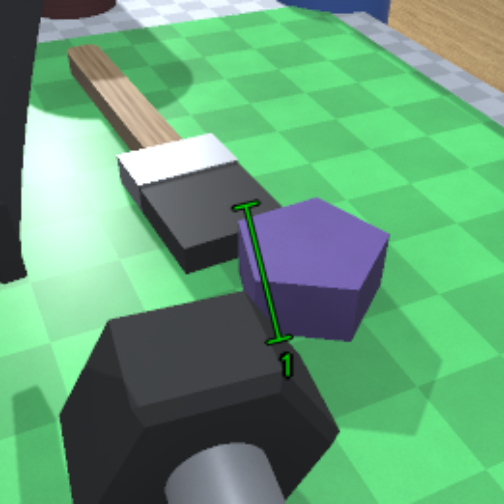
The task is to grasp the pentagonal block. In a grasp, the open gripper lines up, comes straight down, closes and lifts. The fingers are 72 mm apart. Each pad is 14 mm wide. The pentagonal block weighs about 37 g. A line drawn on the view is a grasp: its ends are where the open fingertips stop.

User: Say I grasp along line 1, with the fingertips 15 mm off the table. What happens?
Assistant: It's held firmly, and lifts cleanly.
